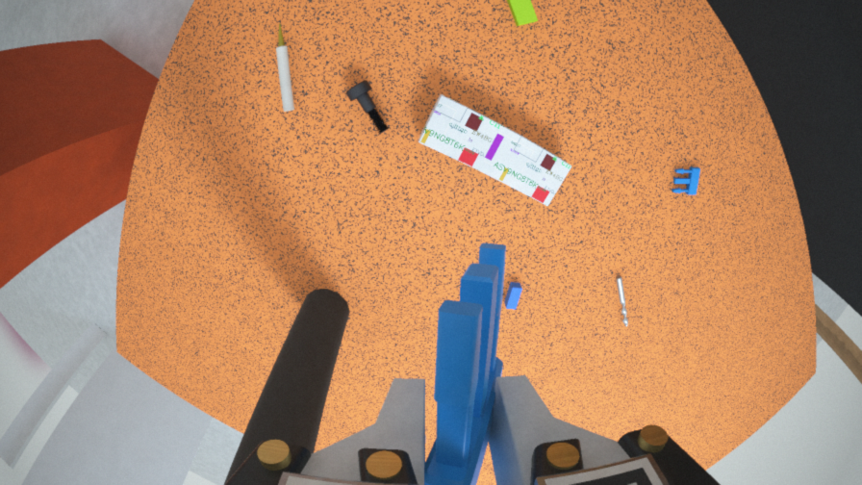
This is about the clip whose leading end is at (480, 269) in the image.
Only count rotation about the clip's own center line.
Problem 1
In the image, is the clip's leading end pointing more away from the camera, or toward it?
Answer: toward
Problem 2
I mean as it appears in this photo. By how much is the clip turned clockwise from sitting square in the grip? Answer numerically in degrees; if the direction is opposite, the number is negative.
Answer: 18
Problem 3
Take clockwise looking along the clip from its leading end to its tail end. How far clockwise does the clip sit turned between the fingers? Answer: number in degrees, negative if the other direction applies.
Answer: 18
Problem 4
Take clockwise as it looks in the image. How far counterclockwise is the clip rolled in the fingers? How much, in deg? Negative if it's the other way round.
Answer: -18
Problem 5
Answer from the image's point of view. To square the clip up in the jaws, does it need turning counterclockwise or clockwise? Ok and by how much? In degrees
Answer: 18° counterclockwise
